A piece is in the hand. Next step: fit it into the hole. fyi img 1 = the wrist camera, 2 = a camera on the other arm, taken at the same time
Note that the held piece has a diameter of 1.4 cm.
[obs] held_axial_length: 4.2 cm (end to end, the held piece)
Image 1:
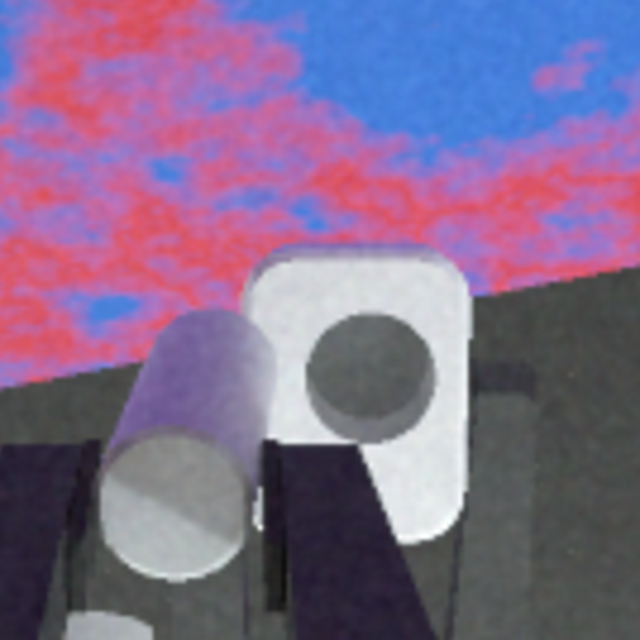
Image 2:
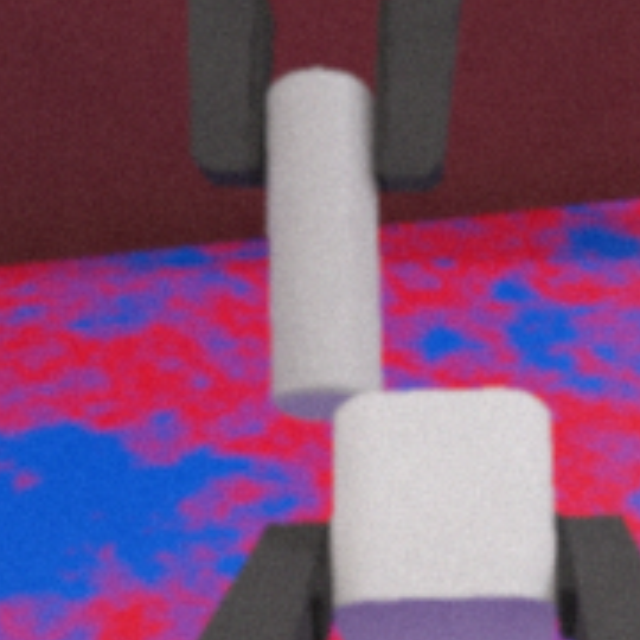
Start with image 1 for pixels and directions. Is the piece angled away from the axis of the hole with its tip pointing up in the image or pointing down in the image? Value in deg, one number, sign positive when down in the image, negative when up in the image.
-9.4

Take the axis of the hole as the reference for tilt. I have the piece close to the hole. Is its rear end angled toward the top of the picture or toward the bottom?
Bottom

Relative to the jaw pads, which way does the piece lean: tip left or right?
Right

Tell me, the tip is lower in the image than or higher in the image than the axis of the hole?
Higher

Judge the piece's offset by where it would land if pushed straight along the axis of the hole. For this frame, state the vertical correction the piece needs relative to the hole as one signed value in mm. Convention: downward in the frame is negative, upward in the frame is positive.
-2 mm
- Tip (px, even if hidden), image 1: (212, 370)
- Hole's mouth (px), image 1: (370, 379)
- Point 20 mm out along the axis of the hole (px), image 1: (373, 401)
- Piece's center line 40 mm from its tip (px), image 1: (174, 497)
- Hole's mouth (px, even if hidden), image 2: (459, 453)
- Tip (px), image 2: (327, 408)
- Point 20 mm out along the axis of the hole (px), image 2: (456, 311)
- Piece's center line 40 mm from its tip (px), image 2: (320, 113)
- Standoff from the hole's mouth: 8 mm
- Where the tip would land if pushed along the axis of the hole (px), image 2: (327, 462)
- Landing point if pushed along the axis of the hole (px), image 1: (217, 363)

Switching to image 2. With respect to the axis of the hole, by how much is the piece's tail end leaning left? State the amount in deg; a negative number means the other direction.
1.4
